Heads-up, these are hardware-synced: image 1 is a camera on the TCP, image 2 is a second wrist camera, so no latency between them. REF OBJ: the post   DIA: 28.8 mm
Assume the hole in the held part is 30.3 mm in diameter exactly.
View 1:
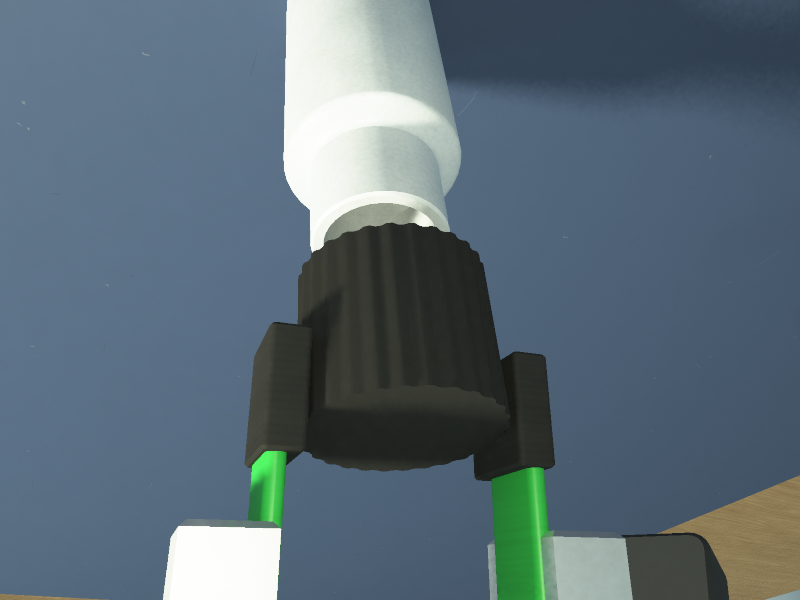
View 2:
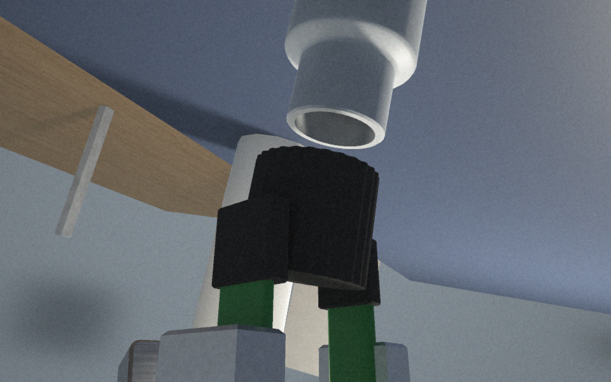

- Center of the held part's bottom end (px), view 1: (391, 283)
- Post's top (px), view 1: (381, 244)
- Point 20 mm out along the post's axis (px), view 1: (388, 323)
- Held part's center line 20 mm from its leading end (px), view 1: (399, 376)
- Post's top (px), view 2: (334, 130)
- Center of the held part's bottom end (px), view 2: (317, 171)
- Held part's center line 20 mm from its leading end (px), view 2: (305, 239)
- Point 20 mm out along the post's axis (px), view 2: (321, 196)
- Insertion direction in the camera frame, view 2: [0.20, -0.95, 0.24]
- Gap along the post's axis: 12.6 mm
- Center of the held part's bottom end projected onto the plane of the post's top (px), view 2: (325, 131)
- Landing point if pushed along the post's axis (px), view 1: (386, 234)
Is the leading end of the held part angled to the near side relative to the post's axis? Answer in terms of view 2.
No
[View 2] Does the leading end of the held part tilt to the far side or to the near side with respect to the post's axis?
Far side
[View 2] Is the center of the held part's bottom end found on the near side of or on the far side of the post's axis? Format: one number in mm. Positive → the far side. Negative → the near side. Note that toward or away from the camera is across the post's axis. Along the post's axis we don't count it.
1.8
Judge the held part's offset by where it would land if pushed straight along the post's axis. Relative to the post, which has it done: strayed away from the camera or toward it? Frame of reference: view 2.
away
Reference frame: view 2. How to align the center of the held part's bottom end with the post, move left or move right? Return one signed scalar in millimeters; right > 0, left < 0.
2.5
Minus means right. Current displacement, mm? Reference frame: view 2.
2.5 mm
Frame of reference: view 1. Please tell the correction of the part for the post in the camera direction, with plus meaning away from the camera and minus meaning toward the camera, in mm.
+2.8 mm
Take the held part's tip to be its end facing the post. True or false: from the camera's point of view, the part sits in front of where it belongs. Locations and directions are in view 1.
True
